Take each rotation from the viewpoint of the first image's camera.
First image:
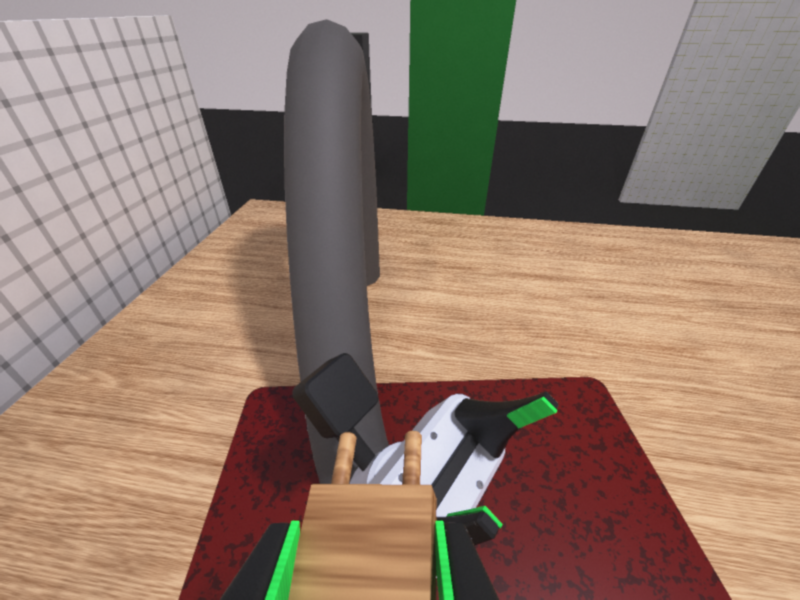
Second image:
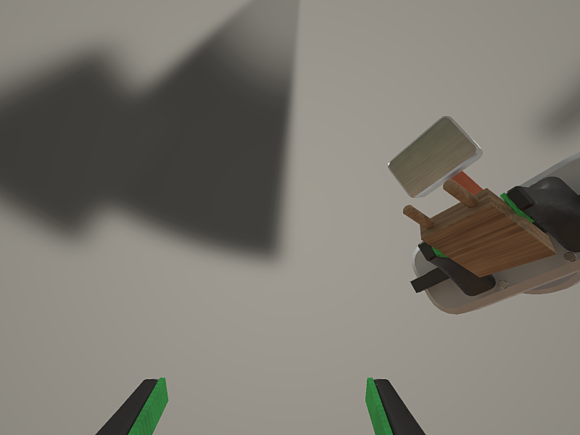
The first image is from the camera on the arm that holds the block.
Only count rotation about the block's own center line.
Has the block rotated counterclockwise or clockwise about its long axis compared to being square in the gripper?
Counterclockwise
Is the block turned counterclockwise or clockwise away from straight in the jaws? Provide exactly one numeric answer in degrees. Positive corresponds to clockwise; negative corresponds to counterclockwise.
-11.2
